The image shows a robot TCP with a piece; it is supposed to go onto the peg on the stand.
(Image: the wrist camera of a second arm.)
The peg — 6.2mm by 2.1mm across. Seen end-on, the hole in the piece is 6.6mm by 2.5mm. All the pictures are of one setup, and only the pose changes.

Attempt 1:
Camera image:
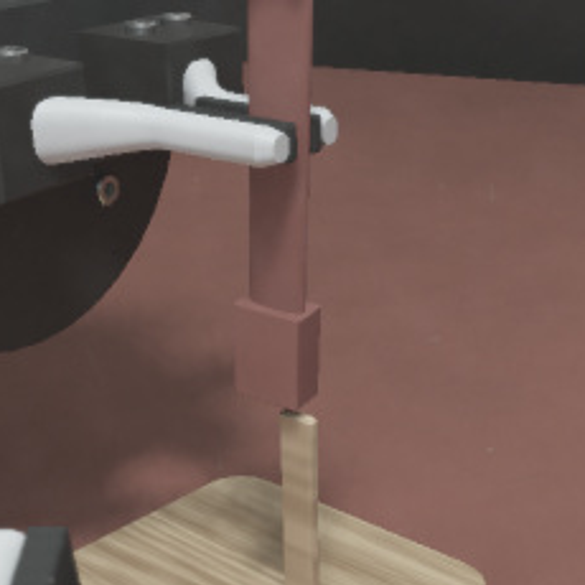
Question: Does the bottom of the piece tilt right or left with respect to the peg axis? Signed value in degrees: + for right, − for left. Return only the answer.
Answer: -2

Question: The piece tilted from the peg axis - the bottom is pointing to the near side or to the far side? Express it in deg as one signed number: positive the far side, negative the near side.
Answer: 4

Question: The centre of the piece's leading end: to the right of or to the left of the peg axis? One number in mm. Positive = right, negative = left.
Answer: -3.1

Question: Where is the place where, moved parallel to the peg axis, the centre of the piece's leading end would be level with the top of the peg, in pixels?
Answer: x=276, y=408

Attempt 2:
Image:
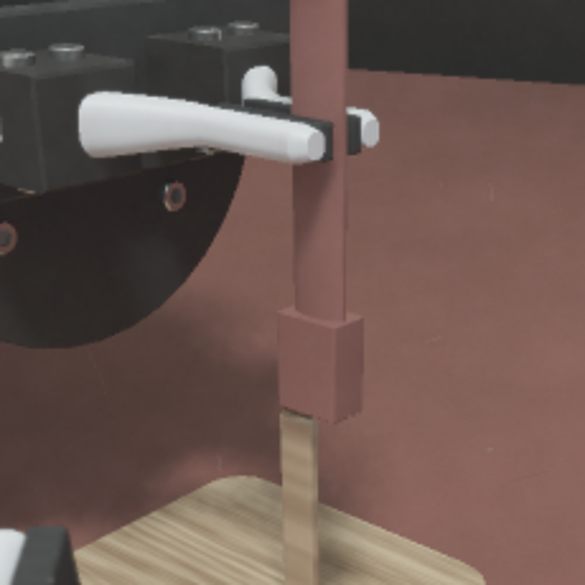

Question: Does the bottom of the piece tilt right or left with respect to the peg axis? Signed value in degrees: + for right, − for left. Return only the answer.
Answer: 0

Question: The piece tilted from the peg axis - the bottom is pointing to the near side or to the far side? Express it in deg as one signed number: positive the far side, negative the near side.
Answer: -2

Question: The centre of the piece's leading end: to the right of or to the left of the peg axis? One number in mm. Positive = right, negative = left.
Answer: 3.2

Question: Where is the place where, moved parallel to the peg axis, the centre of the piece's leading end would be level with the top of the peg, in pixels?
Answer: x=320, y=421

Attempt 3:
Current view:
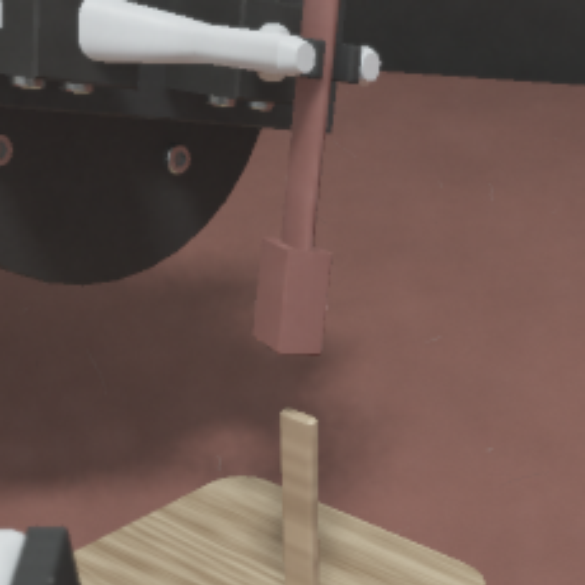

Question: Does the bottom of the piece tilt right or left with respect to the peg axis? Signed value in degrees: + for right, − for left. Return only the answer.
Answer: -7

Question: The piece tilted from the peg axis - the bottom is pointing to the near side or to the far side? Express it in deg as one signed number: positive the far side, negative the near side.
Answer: -10

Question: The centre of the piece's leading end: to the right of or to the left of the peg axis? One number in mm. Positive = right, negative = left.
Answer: -1.5

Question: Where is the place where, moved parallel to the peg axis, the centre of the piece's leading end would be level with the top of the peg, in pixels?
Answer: x=288, y=413

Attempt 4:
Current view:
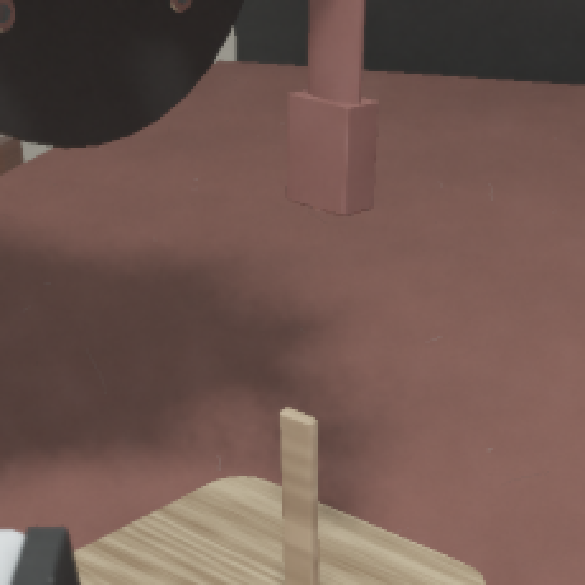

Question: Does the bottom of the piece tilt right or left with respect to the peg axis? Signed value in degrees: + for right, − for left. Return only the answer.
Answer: -2

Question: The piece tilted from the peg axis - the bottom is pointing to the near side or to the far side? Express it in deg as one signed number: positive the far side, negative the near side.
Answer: -1

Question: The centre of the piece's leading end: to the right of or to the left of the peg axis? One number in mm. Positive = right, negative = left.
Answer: 4.8

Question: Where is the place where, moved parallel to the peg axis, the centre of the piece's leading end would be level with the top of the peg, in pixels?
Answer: x=330, y=394

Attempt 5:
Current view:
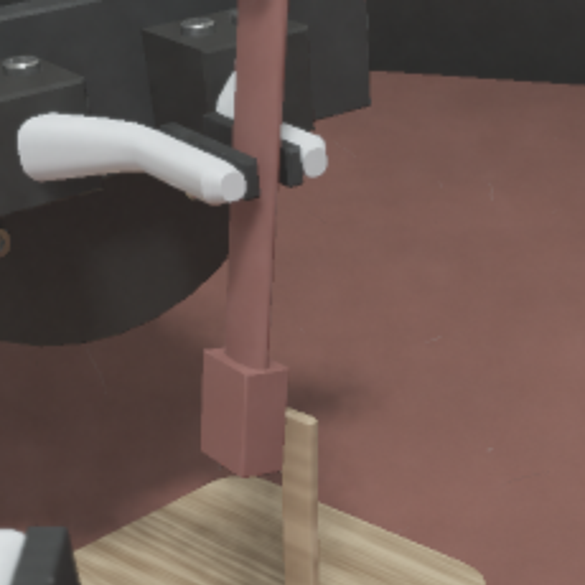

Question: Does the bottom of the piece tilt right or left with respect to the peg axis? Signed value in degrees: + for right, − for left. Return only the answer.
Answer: -5

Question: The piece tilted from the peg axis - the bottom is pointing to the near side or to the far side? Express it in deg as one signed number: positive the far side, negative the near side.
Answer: -5

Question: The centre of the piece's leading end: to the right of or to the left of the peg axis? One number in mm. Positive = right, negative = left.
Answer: -8.1

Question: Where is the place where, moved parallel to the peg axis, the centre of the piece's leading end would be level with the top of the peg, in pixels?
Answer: x=241, y=473

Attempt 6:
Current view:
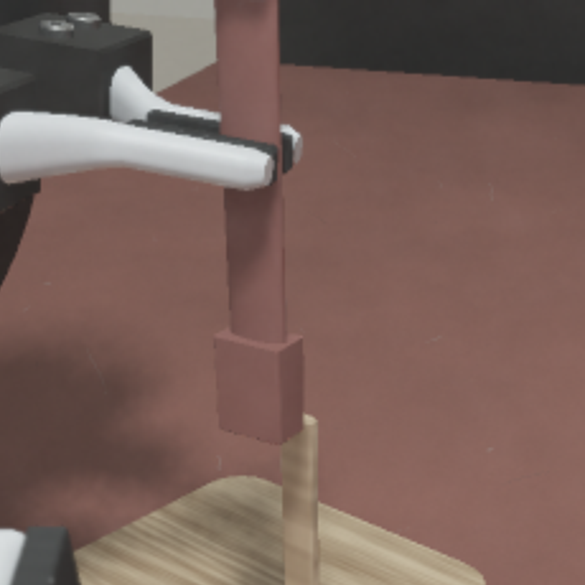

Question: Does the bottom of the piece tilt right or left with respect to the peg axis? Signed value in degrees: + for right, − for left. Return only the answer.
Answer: 0

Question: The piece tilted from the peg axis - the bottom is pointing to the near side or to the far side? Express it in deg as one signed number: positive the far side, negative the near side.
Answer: 0

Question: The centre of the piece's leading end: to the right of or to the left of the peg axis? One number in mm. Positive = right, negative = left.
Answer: -5.3

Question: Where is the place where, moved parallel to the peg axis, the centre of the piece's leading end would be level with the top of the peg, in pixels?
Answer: x=261, y=430

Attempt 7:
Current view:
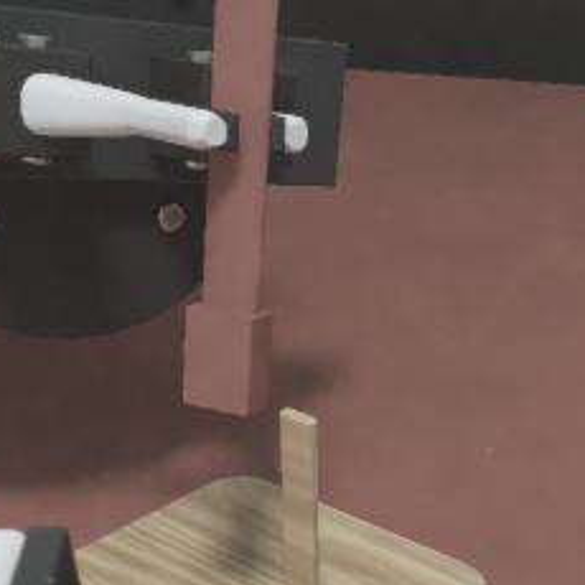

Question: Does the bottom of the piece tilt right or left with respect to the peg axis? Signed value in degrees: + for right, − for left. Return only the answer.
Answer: -6

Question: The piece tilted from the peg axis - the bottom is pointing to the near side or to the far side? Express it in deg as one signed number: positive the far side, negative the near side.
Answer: -9

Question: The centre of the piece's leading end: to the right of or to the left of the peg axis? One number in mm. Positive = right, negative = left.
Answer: -10.5

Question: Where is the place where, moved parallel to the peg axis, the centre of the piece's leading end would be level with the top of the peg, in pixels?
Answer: x=225, y=415

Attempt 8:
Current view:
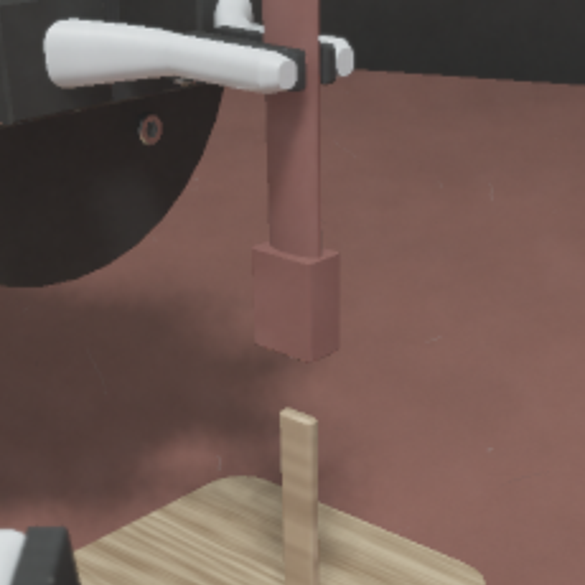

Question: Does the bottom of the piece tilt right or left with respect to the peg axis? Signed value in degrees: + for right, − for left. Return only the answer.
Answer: 0

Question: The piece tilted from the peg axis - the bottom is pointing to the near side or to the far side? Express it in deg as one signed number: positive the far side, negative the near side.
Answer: 0

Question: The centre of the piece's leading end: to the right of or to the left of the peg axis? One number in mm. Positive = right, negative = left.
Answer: 0.0

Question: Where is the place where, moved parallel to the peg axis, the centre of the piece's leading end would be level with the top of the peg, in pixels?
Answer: x=298, y=413
